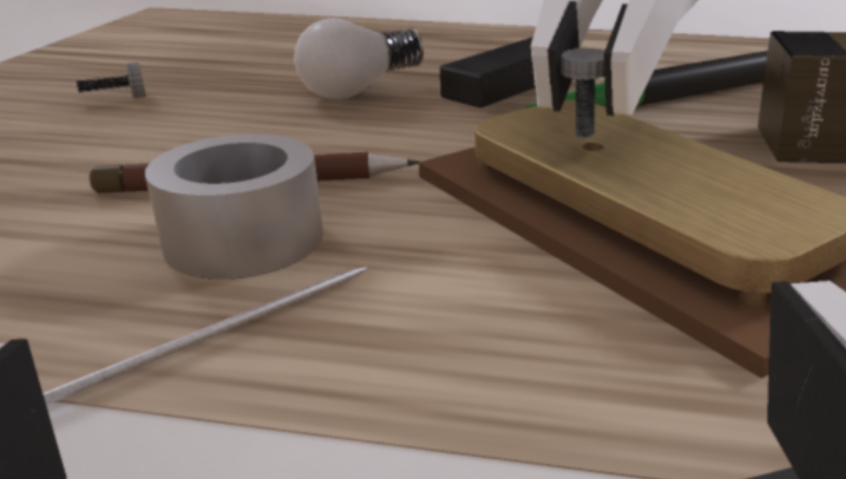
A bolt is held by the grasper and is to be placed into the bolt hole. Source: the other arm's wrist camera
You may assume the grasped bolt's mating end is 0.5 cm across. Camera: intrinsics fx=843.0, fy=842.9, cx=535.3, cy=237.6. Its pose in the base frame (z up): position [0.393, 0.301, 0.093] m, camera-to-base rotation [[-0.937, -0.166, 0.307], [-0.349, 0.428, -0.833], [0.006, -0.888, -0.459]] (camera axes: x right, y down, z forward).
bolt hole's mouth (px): (592, 146)
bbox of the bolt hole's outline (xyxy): [580, 142, 604, 151]
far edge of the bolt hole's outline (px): (592, 142)
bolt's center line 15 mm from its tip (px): (585, 77)
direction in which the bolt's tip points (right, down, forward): [0.02, 0.88, 0.48]
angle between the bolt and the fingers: 73°
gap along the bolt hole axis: 2 mm
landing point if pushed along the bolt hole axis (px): (584, 143)
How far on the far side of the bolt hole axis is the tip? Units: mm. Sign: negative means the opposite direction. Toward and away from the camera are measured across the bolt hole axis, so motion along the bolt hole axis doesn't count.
2
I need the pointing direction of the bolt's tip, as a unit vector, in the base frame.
[-0.02, -0.03, -1.00]
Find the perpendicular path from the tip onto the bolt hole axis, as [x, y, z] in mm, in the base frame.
[-2.6, 1.7, 0.0]
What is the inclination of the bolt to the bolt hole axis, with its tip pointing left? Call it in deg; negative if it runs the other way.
-1
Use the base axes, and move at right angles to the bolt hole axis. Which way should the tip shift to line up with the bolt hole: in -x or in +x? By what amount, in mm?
3 mm -x
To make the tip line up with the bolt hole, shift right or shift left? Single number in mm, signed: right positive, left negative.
2
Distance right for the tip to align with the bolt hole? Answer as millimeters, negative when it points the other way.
2
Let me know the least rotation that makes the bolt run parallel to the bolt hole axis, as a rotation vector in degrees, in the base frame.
[2, -1, 0]
